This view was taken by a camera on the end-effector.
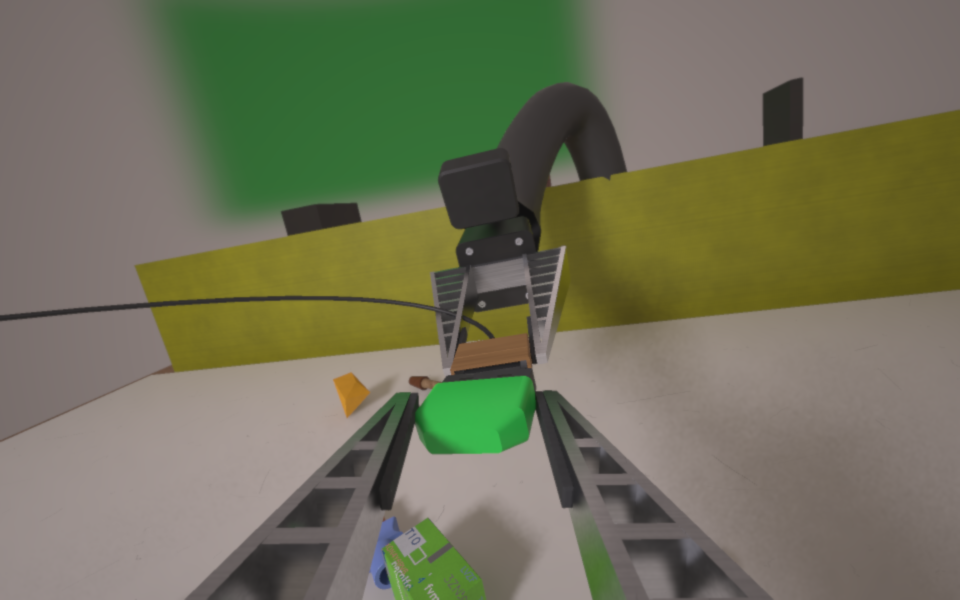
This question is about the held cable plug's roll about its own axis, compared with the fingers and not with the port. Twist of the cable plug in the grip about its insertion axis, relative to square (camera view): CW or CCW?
CCW

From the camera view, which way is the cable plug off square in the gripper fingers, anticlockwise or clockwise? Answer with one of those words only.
anticlockwise

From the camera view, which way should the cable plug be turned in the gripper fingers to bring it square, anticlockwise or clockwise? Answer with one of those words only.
clockwise

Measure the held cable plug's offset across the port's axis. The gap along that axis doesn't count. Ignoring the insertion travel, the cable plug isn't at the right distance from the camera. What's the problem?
It's too close to the camera.

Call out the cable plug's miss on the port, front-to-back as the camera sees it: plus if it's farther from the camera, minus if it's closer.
-10.9 mm

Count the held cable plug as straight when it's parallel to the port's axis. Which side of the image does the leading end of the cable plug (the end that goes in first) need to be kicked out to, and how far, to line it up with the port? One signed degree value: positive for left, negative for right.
10°

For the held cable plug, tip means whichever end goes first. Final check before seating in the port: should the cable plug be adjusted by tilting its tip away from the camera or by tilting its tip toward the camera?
It should be adjusted by tilting its tip 3° away from the camera.
